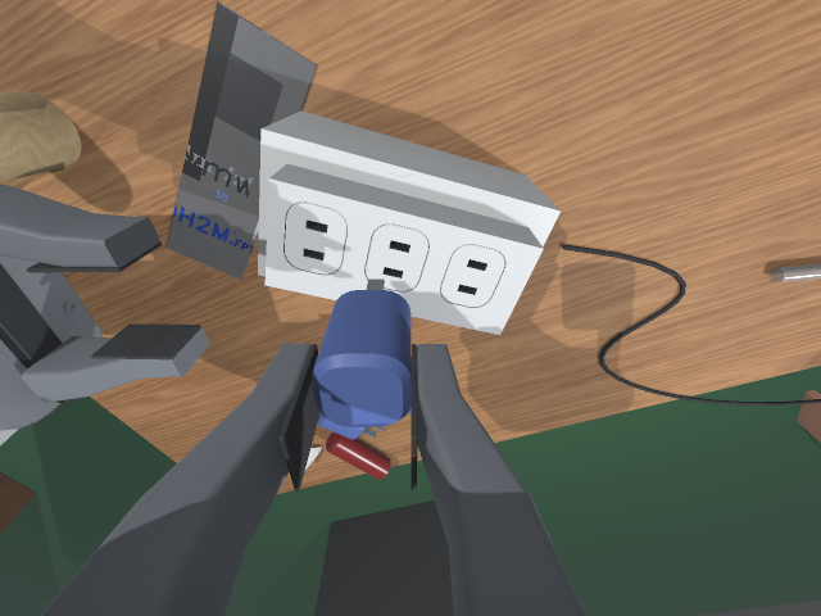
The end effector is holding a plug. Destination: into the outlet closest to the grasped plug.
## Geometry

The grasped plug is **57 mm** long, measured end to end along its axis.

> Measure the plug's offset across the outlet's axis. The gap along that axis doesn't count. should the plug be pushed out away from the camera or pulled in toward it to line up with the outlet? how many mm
pulled in toward the camera, 9 mm

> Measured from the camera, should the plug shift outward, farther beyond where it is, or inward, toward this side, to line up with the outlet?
Inward

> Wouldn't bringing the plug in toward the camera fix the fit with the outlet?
Yes

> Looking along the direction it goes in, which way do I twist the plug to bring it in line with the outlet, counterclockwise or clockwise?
Twist it 14° clockwise.

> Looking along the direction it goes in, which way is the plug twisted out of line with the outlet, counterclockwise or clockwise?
It's twisted 14° counterclockwise out of line.

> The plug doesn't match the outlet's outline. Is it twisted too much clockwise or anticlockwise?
anticlockwise

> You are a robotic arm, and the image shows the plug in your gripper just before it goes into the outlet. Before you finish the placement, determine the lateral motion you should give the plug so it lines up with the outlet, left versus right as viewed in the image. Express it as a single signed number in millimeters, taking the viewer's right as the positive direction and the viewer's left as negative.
+6 mm

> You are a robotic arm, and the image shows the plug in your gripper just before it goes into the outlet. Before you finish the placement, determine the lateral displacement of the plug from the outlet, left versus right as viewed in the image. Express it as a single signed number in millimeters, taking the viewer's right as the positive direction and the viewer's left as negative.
-6 mm

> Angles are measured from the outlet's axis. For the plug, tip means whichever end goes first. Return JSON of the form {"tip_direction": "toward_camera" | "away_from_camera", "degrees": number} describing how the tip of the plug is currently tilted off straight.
{"tip_direction": "away_from_camera", "degrees": 2}

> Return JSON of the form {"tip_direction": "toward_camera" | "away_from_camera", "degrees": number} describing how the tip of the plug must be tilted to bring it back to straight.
{"tip_direction": "toward_camera", "degrees": 2}

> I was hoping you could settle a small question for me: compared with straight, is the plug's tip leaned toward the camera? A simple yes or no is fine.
No
